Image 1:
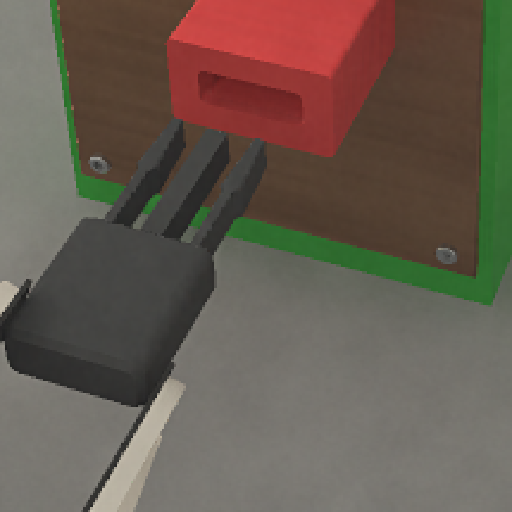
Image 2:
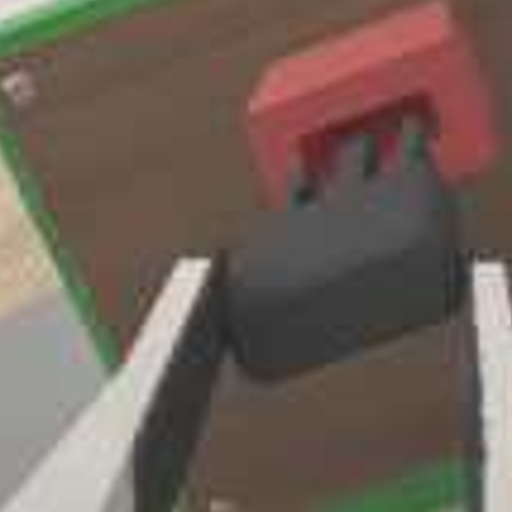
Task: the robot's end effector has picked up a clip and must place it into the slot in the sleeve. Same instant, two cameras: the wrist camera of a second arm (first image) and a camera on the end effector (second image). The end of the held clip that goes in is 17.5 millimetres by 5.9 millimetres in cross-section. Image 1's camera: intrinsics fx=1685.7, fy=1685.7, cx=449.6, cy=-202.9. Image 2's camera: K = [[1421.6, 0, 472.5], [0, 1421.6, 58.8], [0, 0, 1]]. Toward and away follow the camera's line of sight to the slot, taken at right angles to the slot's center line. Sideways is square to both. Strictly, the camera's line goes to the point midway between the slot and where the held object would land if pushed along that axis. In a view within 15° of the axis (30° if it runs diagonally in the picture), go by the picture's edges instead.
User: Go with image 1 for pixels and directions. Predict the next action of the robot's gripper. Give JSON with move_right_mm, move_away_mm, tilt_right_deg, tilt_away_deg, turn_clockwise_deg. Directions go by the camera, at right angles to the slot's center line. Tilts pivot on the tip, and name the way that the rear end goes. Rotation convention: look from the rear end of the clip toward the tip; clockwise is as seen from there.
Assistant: {"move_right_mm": 0.3, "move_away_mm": 0.3, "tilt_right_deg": 0, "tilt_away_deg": 0, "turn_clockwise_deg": 0}

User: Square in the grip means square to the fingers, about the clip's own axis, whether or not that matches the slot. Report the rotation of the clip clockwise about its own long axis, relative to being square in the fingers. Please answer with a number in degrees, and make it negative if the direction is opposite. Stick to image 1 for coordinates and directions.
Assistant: -22

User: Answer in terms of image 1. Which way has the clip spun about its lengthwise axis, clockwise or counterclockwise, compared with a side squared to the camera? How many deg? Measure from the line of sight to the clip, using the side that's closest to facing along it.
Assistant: 27 deg counterclockwise
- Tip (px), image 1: (219, 142)
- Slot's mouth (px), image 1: (250, 98)
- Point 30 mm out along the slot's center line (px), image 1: (166, 228)
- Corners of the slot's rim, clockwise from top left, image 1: (196, 69), (302, 95), (304, 127), (199, 102)
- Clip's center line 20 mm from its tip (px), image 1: (161, 232)
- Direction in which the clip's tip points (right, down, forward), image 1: [0.32, -0.49, 0.81]
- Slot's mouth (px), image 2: (370, 137)
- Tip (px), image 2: (364, 160)
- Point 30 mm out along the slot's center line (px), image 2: (358, 214)
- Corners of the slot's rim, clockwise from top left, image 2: (292, 139), (427, 87), (447, 136), (313, 187)
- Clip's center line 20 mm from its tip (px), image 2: (355, 214)
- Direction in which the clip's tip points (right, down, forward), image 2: [-0.03, -0.22, 0.98]
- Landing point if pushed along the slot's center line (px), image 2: (368, 135)
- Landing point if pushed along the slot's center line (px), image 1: (249, 96)

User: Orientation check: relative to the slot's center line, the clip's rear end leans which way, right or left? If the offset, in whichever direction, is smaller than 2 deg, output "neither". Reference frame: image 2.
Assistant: neither
